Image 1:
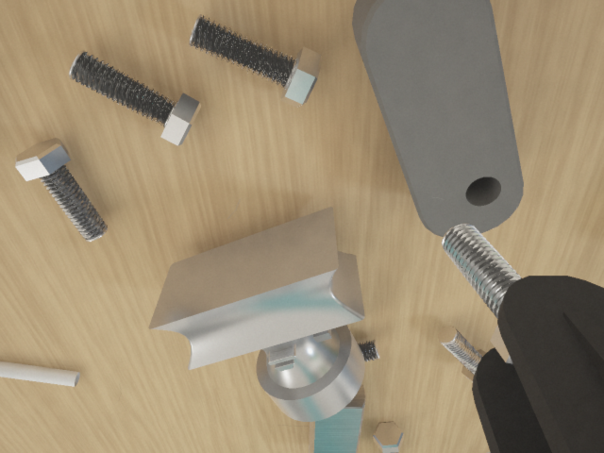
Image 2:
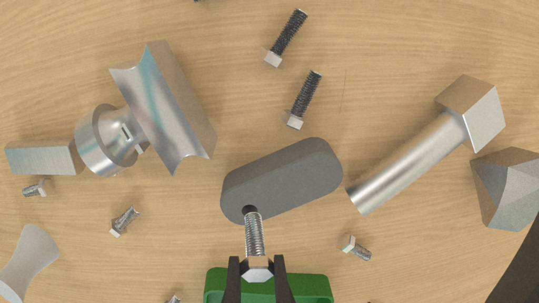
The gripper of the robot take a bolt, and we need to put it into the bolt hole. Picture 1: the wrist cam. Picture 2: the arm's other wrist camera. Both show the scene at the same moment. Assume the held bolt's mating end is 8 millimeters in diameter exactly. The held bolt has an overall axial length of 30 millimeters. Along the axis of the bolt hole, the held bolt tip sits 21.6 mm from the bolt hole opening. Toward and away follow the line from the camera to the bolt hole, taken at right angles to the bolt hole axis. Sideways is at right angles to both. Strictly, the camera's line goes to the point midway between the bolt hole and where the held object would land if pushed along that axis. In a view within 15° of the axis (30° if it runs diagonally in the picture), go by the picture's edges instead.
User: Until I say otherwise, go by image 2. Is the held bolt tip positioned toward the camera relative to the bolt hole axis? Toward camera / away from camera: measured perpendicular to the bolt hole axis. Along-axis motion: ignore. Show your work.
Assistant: Image 2: leading end at (252, 217), bolt hole at (249, 211)
Image 1: leading end at (458, 237), bolt hole at (483, 191)
Let g be the gap along the axis, d the offset away from image 2's camera, and s the offset to the right in image 2
s ≈ 1.6 mm
In image 2 it looks 2.7 mm out along the axis: 0.6 g + 0.8 d - 0.01 s = 2.7
In image 1 it looks -8.9 mm across the axis (right is positive): 0.77 d + 0.63 s = -8.9
Solving: g = 21.7 mm, d = -12.9 mm
Answer: Yes
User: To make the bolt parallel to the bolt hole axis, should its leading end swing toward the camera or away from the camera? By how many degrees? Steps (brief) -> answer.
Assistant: Leading end at (252, 217)
30 mm back along its center line: (257, 275)
If it were straight, that would be at (253, 266)
The difference has a component of 10.2 px away from the camera
At about 1.7 px/mm, that's 10.2 / 1.7 = 6.0 mm
Its back end leans asin(6.0 / 30) = 12° that way, so its leading end points toward the camera
Answer: Away, 12 deg
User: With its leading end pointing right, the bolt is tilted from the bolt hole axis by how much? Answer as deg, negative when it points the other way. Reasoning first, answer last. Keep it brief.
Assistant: Leading end at (252, 217)
30 mm back along its center line: (257, 275)
If it were straight, that would be at (253, 266)
The difference has a component of 3.9 px right
At about 2.68 px/mm, that's 3.9 / 2.68 = 1.5 mm
Its back end leans asin(1.5 / 30) = 3° that way, so its leading end points left
Answer: -3
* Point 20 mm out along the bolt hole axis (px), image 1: (513, 240)
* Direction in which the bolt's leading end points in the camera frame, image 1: [-0.20, -0.55, 0.81]
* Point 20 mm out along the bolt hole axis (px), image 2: (249, 235)
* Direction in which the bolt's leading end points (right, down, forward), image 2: [-0.10, -0.59, 0.80]
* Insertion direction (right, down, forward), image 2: [-0.06, -0.42, 0.91]
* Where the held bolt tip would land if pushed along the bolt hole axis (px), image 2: (252, 191)
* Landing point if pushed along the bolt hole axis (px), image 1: (434, 184)
